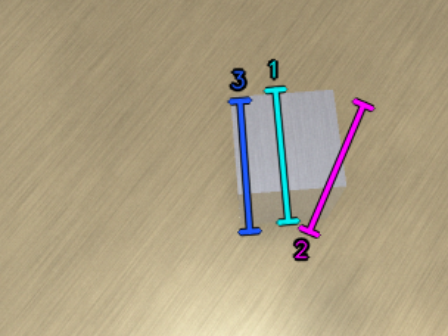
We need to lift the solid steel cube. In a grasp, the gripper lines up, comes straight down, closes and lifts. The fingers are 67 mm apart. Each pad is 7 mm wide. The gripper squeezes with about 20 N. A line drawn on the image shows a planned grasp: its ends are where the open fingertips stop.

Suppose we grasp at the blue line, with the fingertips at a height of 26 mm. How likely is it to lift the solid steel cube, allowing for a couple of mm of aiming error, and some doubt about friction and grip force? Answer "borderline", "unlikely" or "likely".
likely
